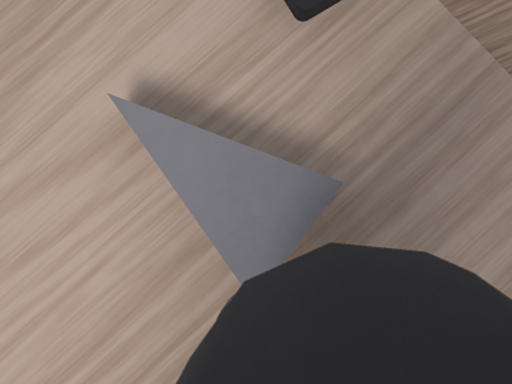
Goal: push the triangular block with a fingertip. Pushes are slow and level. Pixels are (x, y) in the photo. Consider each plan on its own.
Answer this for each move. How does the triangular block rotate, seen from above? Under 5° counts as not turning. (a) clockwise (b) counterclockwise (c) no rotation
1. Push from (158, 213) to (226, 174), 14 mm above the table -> a
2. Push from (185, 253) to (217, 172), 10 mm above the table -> a
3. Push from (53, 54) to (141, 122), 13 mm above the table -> c
